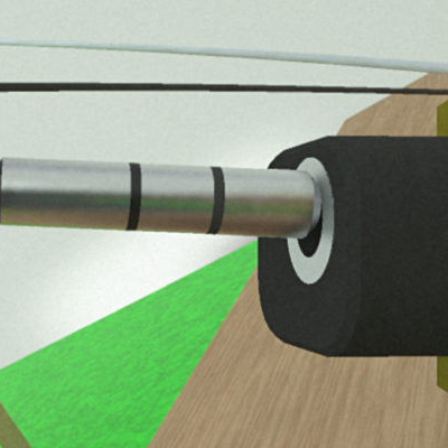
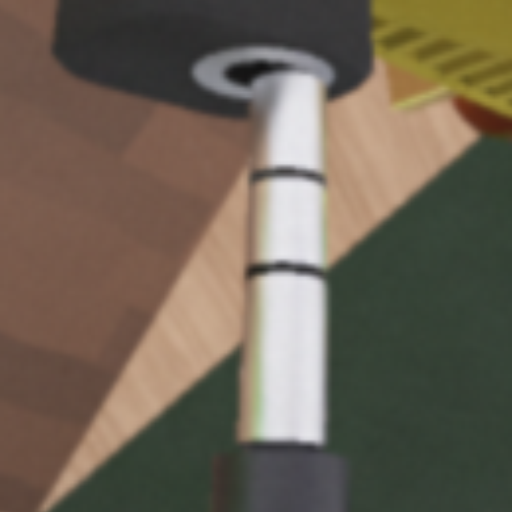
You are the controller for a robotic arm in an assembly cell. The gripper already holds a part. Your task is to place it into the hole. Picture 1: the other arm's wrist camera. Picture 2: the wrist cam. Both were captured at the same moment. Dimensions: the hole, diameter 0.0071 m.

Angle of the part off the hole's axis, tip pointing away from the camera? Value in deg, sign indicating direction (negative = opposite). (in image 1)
-2.2

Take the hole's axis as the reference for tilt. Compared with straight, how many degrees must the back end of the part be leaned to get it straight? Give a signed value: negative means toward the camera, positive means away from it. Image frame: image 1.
-2.2°

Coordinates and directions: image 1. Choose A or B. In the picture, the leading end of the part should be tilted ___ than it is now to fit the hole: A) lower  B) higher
B

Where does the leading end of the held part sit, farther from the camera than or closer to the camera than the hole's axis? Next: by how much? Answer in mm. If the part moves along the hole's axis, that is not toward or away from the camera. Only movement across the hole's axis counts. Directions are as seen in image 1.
1.6 mm closer
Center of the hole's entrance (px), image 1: [309, 220]
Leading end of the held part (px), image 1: [312, 205]
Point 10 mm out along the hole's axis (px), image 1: [205, 220]
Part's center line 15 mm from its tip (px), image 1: [152, 197]
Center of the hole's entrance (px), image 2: [263, 74]
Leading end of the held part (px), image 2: [289, 77]
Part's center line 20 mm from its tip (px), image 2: [284, 317]
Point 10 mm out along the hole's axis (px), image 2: [260, 189]
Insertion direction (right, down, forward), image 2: [0.02, -0.89, 0.45]
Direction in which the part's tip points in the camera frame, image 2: [0.02, -0.87, 0.50]
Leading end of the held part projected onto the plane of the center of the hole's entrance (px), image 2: [289, 74]
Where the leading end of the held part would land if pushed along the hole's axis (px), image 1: [315, 205]
